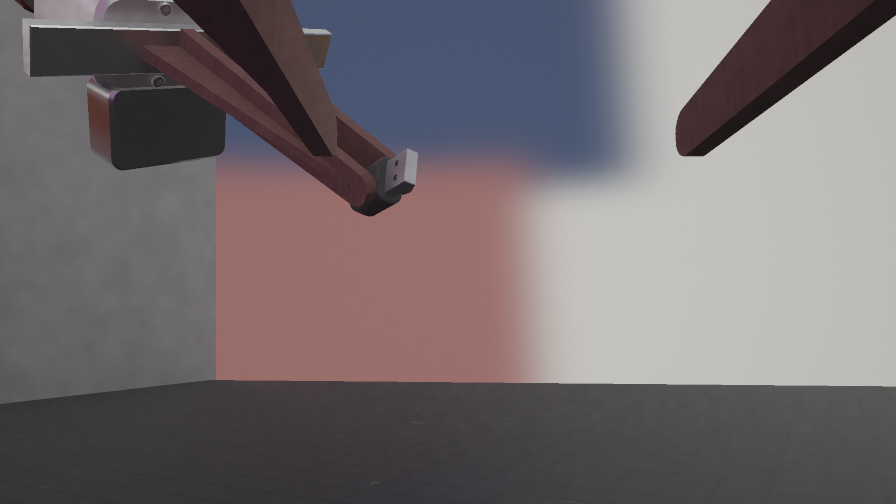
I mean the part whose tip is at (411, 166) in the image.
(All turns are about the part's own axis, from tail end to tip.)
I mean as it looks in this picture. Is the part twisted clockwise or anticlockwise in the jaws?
clockwise

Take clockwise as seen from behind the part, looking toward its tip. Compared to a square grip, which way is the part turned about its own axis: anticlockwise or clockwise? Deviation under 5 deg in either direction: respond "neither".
anticlockwise

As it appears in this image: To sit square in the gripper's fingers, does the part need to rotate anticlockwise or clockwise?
anticlockwise

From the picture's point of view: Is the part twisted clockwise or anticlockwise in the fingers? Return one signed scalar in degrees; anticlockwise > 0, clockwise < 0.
-32

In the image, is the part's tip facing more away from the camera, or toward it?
toward
